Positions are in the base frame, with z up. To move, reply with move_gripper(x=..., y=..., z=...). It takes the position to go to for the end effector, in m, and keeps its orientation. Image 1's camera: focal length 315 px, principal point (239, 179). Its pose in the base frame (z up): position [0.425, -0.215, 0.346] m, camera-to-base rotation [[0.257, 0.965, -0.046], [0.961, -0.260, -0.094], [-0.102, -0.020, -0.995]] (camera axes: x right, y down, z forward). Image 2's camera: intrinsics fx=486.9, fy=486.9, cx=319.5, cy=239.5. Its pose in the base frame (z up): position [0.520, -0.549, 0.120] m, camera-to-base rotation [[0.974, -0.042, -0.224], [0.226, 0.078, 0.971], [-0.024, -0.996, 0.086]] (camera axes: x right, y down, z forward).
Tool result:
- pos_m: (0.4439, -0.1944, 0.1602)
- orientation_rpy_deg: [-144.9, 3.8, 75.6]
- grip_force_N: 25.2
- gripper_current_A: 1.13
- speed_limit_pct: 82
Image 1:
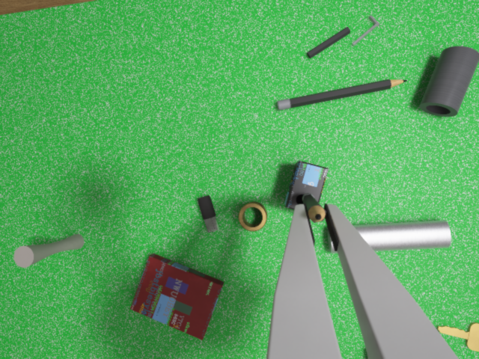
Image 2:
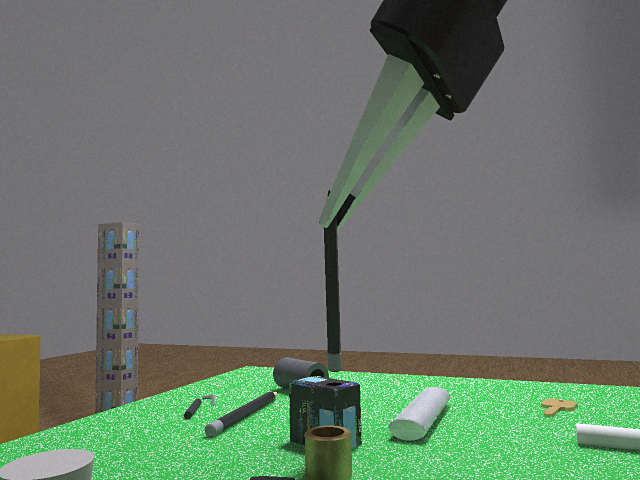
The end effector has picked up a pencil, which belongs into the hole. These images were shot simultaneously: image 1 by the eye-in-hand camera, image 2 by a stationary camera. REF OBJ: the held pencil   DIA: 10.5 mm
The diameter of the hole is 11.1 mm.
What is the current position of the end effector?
(0.4439, -0.1944, 0.1602)
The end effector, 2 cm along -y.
move_gripper(x=0.4439, y=-0.2144, z=0.1602)
